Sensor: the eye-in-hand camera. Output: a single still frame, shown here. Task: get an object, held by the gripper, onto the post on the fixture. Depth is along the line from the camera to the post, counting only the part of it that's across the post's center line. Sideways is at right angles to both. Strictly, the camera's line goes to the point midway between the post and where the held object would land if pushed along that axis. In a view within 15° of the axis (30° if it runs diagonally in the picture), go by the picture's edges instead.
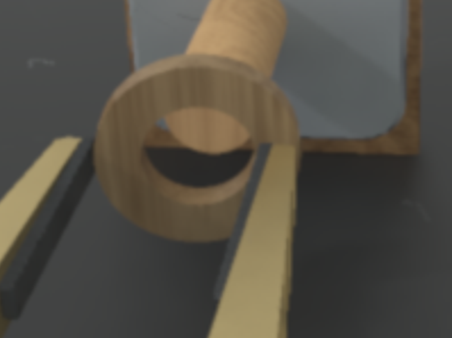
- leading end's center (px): (200, 141)
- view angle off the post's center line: 33°

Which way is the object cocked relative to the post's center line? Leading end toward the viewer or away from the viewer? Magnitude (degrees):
away, 3°

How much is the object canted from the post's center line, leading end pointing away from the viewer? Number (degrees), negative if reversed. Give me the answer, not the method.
3

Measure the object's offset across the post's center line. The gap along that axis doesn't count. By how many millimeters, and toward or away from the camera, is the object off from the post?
1.9 mm away from the camera.
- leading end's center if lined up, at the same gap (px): (202, 130)

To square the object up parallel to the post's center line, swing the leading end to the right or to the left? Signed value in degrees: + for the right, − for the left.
8
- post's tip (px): (209, 112)
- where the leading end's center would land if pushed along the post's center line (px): (207, 122)
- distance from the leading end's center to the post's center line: 1.9 mm
